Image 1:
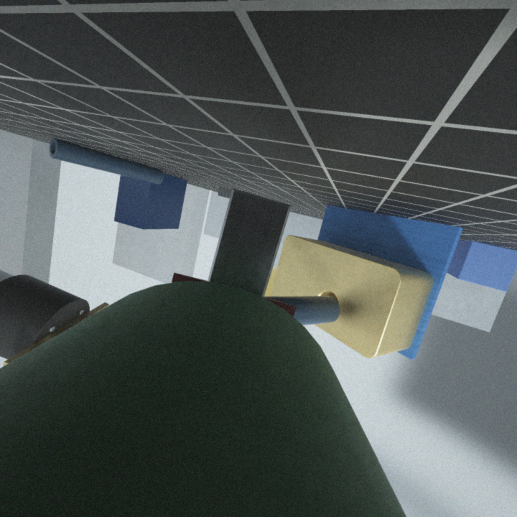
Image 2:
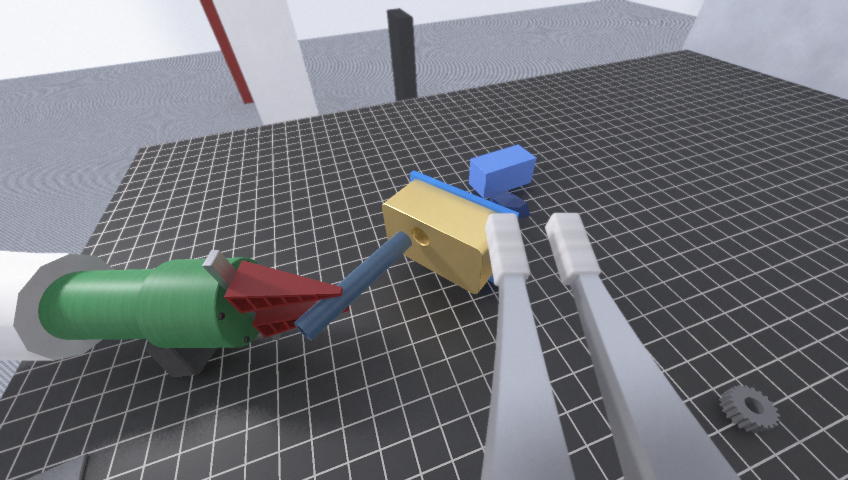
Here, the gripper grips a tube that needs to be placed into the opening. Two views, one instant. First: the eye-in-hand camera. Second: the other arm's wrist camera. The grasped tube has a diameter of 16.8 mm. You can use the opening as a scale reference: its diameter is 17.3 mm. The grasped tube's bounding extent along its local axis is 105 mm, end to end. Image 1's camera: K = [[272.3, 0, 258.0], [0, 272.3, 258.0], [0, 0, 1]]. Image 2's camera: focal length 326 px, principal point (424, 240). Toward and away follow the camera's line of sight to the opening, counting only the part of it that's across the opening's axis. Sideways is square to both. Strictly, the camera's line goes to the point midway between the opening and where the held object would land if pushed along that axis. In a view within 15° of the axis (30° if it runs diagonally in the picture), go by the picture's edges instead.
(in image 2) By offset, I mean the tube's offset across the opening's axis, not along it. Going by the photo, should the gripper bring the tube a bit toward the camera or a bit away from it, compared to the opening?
A bit toward the camera, 5.8 mm.
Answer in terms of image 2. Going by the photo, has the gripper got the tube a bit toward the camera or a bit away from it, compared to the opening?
A bit away from the camera, 5.8 mm.
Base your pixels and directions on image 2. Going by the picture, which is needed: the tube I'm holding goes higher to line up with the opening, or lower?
lower
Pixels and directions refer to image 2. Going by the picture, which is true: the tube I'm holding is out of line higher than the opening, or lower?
higher
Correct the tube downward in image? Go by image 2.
Yes
